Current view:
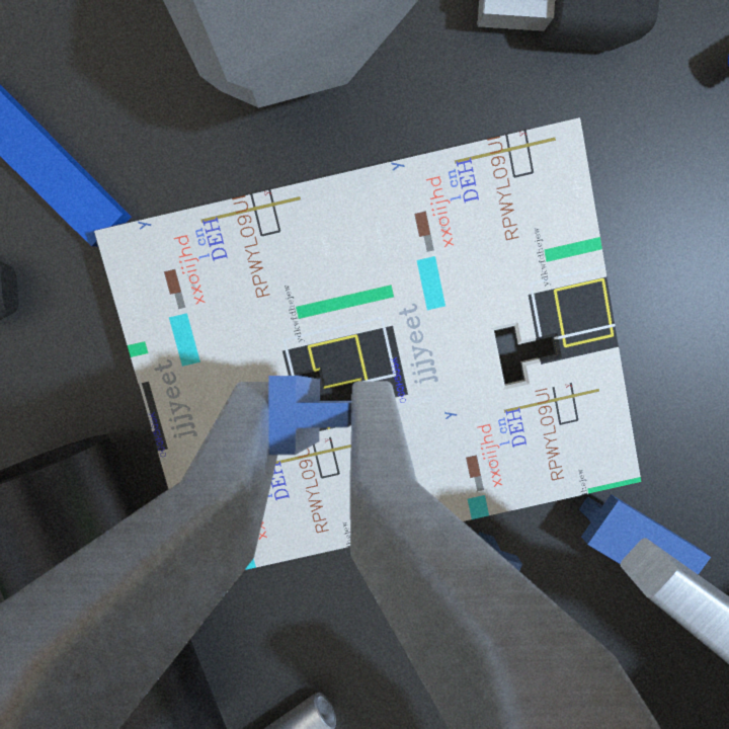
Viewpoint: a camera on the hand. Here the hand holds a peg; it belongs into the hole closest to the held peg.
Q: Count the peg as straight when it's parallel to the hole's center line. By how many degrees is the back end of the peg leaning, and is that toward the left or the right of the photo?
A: 4°, toward the left.

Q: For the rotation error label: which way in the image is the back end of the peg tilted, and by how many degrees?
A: Left, 4°

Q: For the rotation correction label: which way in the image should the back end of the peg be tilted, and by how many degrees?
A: Right, 4°

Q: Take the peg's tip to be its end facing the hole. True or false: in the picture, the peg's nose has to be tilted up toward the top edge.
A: True

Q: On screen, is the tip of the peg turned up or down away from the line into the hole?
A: down

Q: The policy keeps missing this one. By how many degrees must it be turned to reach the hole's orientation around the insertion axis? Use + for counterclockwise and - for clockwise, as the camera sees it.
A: 13°

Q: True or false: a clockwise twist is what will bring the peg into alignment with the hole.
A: False
